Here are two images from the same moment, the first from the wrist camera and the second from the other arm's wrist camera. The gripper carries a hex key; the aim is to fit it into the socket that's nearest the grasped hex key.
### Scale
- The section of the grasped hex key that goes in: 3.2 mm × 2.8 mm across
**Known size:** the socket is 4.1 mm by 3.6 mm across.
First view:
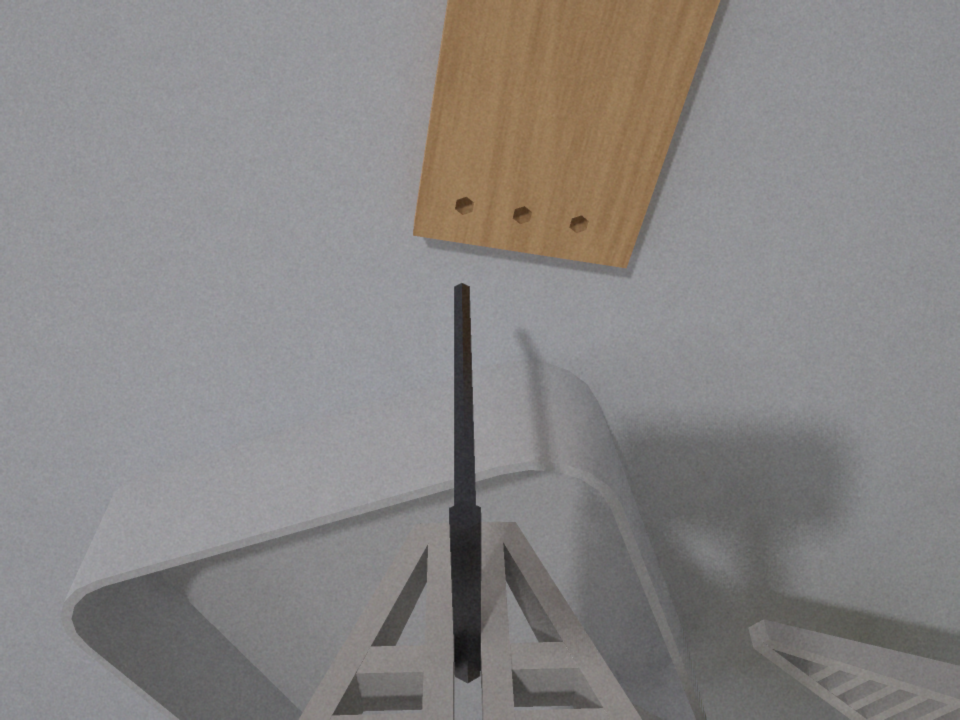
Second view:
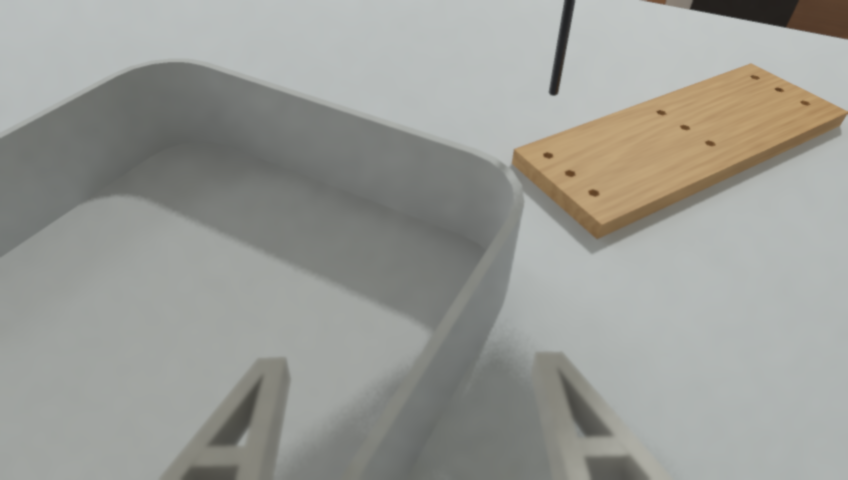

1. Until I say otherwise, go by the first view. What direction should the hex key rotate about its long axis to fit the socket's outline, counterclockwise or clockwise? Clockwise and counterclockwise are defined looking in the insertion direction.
Clockwise
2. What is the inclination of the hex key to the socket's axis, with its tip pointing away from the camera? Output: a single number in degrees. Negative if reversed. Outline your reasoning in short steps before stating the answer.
Tip at (461, 289)
50 mm back along its center line: (465, 513)
If it were straight, that would be at (465, 503)
The difference has a component of 9.5 px away from the camera
At about 5.33 px/mm, that's 9.5 / 5.33 = 1.8 mm
Its tail end leans asin(1.8 / 50) = 2° that way, so its tip points towards the camera
So: -2
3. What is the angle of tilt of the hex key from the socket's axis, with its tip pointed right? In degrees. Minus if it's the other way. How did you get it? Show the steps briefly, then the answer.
Tip at (461, 289)
50 mm back along its center line: (465, 513)
If it were straight, that would be at (465, 503)
The difference has a component of 0.4 px left
At about 7.91 px/mm, that's 0.4 / 7.91 = 0.1 mm
Its tail end leans asin(0.1 / 50) = 0° that way
So: 0
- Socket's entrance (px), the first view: (464, 205)
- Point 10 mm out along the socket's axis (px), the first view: (465, 229)
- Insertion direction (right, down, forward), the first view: [-0.03, -0.61, 0.79]
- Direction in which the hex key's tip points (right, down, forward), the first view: [-0.03, -0.64, 0.77]
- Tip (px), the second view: (553, 93)
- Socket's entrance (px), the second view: (548, 155)
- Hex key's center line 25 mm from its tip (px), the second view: (566, 18)
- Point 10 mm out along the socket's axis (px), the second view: (553, 131)
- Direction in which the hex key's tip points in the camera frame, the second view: [0.01, 0.69, 0.73]
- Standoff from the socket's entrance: 25.7 mm
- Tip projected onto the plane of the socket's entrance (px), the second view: (540, 158)
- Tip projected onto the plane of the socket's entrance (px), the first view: (460, 221)
